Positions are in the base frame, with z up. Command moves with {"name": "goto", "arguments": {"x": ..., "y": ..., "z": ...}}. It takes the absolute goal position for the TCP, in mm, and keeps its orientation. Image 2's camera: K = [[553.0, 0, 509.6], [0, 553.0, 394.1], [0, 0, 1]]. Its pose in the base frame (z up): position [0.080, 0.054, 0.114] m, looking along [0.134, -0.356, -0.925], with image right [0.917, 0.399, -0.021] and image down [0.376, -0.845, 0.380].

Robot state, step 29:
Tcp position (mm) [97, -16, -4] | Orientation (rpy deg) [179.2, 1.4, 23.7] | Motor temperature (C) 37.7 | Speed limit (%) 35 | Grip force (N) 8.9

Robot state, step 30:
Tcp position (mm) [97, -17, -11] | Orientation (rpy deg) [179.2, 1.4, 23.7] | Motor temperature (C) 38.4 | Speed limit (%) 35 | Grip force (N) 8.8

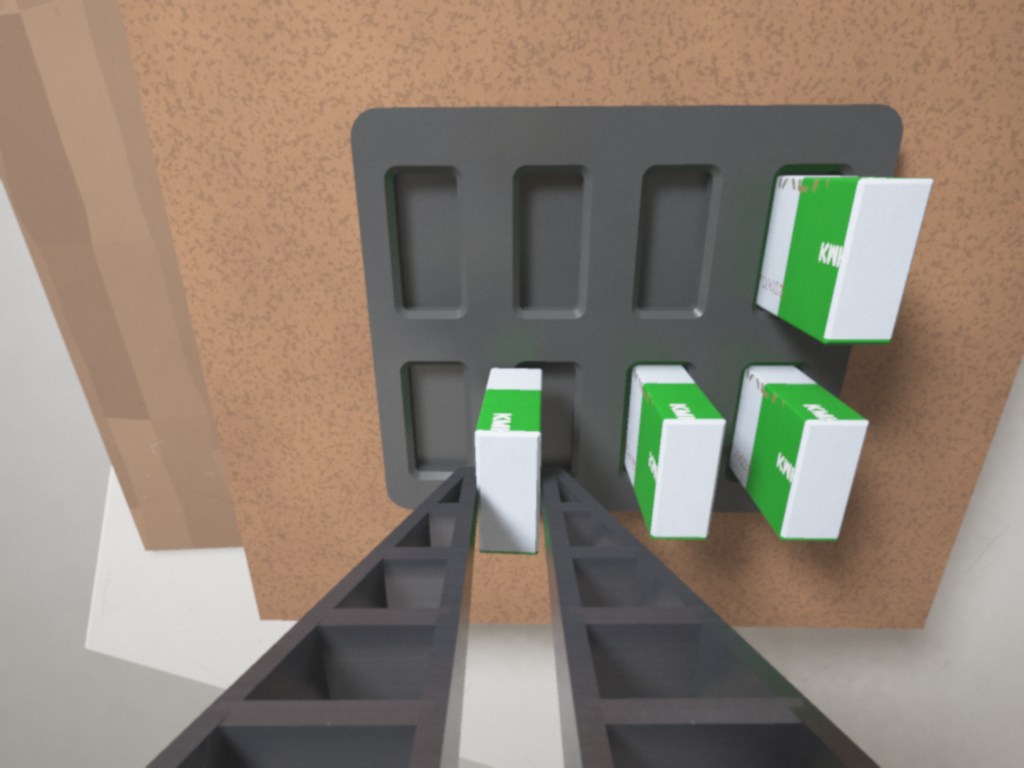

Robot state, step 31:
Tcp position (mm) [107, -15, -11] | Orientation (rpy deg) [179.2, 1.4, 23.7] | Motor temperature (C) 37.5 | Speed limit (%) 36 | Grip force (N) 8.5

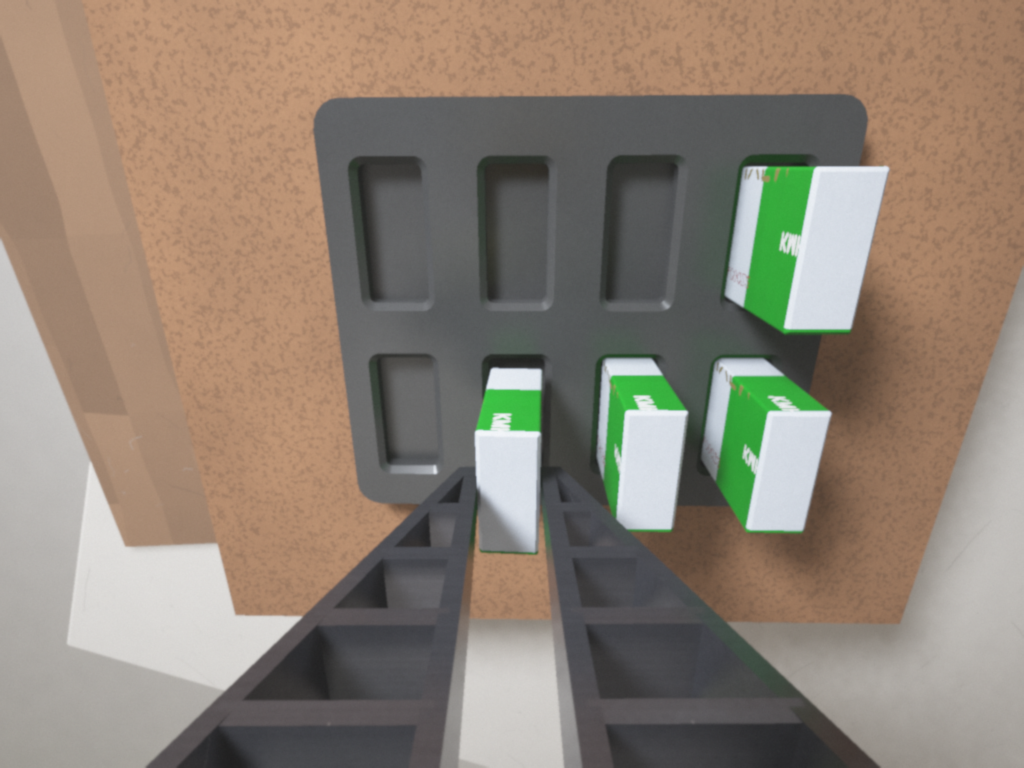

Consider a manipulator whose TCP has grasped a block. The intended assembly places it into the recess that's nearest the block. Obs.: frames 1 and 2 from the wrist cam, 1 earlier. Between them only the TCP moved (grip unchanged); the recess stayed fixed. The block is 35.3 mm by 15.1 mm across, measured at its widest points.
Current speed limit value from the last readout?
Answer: 36%

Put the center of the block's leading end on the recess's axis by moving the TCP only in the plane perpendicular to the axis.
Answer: {"name": "goto", "arguments": {"x": 107, "y": -14, "z": -11}}

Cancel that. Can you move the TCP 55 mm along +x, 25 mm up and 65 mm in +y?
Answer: {"name": "goto", "arguments": {"x": 162, "y": 50, "z": 14}}
